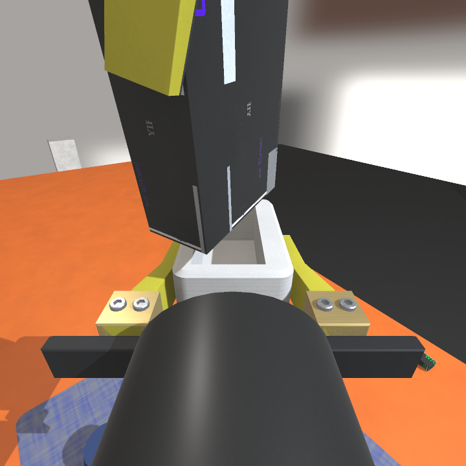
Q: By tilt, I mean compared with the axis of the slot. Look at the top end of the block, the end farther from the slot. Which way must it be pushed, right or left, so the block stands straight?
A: Right
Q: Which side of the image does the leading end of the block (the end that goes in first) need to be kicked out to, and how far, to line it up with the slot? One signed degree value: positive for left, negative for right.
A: 2°
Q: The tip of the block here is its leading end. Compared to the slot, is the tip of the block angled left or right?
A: Right.
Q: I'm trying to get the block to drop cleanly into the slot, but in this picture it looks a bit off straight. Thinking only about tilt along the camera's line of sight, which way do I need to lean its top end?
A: Away from the camera
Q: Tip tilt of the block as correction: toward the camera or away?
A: As correction, the tip should be tilted 9° toward the camera.
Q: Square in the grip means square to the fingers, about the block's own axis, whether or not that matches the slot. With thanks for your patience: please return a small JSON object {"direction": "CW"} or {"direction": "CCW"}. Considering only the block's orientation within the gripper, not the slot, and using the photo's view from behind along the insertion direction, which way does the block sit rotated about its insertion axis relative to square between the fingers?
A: {"direction": "CW"}
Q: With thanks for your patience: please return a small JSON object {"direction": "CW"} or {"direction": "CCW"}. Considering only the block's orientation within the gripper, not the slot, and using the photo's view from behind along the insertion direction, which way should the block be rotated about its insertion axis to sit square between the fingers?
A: {"direction": "CCW"}
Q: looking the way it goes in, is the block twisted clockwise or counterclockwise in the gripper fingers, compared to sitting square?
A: clockwise
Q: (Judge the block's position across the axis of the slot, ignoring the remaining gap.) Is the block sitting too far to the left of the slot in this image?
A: Yes
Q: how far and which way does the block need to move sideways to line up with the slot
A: 4.5 mm right
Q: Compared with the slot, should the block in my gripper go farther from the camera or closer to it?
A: It should go farther from the camera.
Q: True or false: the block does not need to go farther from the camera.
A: False
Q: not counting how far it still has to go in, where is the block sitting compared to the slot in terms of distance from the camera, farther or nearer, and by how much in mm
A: nearer, 7.8 mm
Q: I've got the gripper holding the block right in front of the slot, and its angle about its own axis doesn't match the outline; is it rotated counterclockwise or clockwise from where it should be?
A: It's rotated 32° clockwise from where it should be.
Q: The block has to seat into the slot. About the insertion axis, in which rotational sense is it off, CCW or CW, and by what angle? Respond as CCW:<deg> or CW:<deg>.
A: CW:32
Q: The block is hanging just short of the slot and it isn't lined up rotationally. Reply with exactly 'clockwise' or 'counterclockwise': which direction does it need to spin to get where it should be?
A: counterclockwise
